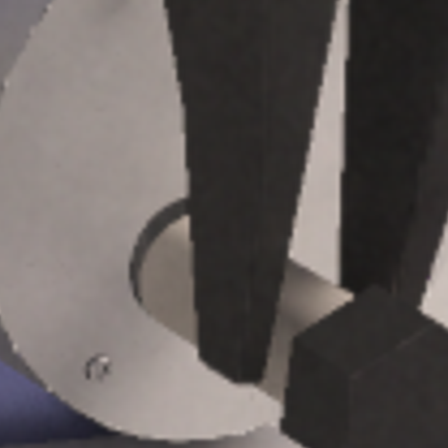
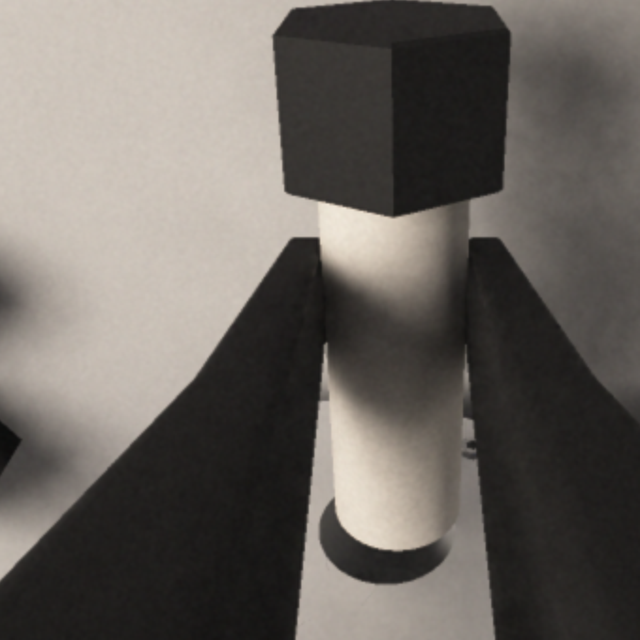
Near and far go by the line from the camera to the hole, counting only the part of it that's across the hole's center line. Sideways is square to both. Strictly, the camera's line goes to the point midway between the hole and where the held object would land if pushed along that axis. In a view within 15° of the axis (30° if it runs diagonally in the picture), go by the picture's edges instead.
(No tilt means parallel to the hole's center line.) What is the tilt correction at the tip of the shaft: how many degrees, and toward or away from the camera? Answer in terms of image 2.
2° away from the camera
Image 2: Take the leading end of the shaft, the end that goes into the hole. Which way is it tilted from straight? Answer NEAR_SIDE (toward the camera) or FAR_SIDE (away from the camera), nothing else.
NEAR_SIDE
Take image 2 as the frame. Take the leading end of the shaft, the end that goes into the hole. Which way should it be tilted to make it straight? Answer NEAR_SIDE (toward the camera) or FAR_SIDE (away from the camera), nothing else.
FAR_SIDE
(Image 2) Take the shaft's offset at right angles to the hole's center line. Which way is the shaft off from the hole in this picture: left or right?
right
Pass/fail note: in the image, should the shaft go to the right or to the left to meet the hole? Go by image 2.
To the left
